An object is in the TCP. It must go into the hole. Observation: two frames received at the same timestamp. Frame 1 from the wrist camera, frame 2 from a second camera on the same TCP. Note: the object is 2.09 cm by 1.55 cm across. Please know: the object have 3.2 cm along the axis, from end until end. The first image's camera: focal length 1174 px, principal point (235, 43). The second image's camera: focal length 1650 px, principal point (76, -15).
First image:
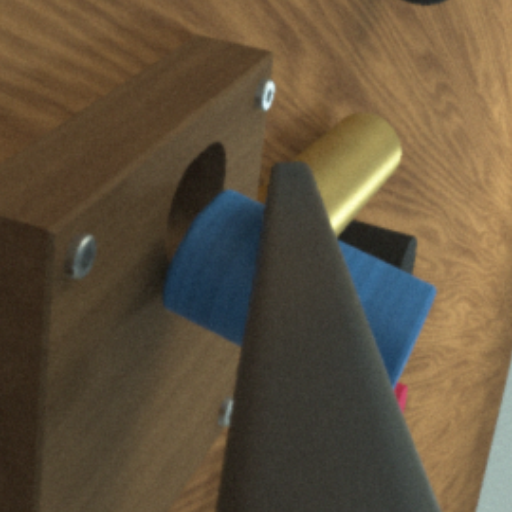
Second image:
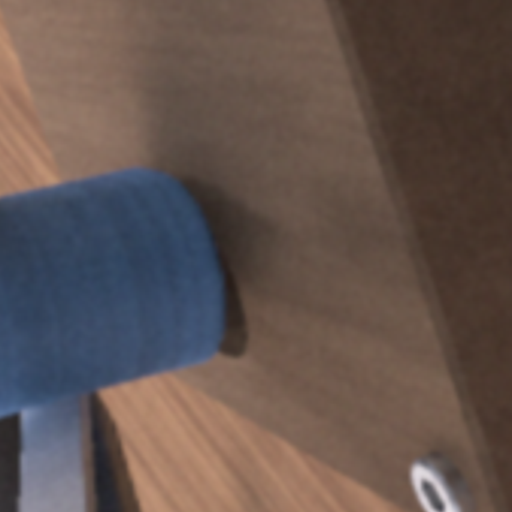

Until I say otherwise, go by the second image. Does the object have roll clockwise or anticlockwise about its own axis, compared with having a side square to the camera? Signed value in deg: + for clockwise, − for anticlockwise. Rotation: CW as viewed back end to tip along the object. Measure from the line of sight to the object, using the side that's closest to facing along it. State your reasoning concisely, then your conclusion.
Across its tip, its midline runs from (159, 175) to (186, 344)
Square to the camera, that would run from (152, 175) to (194, 346)
So it's rolled about 13° clockwise
So: 13

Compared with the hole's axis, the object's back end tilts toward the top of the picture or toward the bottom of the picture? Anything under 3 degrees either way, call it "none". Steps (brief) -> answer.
Tip at (173, 260)
10 mm back along its center line: (60, 287)
If it were straight, that would be at (66, 310)
The difference has a component of 23.0 px toward the top of the picture
At about 12.54 px/mm, that's 23.0 / 12.54 = 1.8 mm
Its back end leans asin(1.8 / 10) = 10° that way, so its tip points toward the bottom of the picture
So: up

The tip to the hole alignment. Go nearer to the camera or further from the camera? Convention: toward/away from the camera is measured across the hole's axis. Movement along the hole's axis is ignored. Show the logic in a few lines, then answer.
The second image: tip at (173, 260), hole at (183, 264)
The first image: tip at (195, 245), hole at (197, 202)
Let g be the gap along the axis, d the offset away from the second image's camera, and s the offset downward in the second image
s ≈ -0.7 mm
In the second image it looks 0.6 mm out along the axis: 0.95 g + 0.31 d = 0.6
In the first image it looks 5.8 mm across the axis (down is positive): -0.73 d - 0.69 s = 5.8
Solving: g = 3.0 mm, d = -7.3 mm
So: further

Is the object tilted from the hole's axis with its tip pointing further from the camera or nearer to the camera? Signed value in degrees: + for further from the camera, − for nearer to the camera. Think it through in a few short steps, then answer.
If it were straight, the object would be seen about 72° from end-on
It's seen about 69° from end-on
Its back end leans 72 - 69 = 3° nearer to the camera, so its tip points further from the camera
So: 3
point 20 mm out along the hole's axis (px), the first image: (328, 238)
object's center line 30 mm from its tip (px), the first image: (393, 343)
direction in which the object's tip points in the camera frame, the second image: [0.93, -0.16, 0.34]
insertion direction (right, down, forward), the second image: [0.88, -0.35, 0.31]
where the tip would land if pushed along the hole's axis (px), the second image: (204, 245)
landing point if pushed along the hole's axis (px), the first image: (176, 240)
